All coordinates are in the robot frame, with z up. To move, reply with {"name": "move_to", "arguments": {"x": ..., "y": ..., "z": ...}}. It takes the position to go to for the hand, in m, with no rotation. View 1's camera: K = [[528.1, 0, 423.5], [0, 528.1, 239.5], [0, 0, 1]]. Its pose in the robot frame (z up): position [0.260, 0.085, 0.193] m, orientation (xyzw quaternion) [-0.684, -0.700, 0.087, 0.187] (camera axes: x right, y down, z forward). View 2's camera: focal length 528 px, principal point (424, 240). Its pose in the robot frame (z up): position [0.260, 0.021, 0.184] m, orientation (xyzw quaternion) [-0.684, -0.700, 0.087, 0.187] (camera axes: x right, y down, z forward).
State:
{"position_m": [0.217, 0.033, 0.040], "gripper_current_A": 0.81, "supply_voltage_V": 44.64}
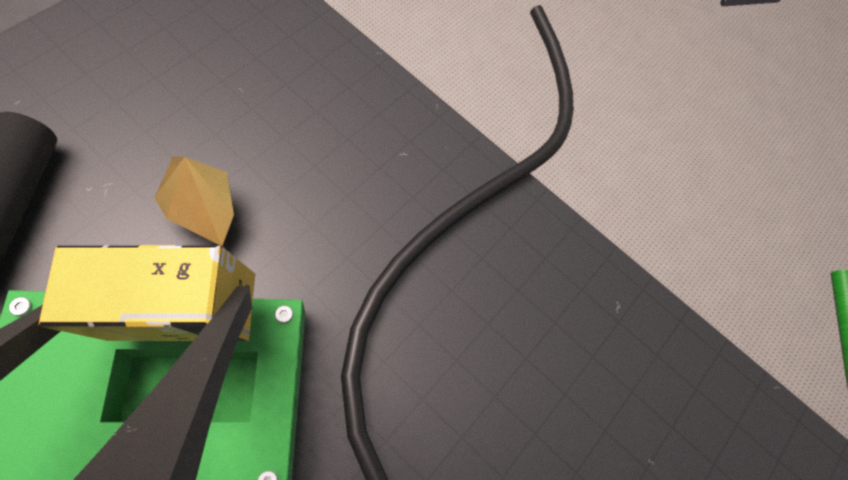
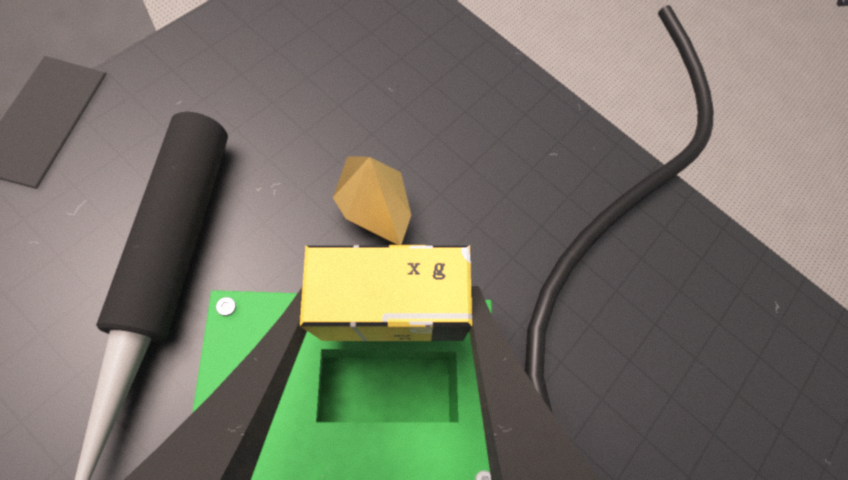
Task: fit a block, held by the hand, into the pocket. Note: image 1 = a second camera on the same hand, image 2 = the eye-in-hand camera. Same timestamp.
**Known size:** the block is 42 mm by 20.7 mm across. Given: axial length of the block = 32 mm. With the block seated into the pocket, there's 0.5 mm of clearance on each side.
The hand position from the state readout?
[0.217, 0.033, 0.040]
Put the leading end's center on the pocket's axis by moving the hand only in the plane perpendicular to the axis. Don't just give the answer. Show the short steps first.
Now at [0.217, 0.033, 0.040]
Move by [0.022, 0.000, 0.000]
x: 0.217 + 0.022 = 0.239
y: 0.033 + 0.000 = 0.033
z: 0.040 + 0.000 = 0.040
Answer: {"name": "move_to", "arguments": {"x": 0.239, "y": 0.033, "z": 0.040}}
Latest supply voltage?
44.64 V
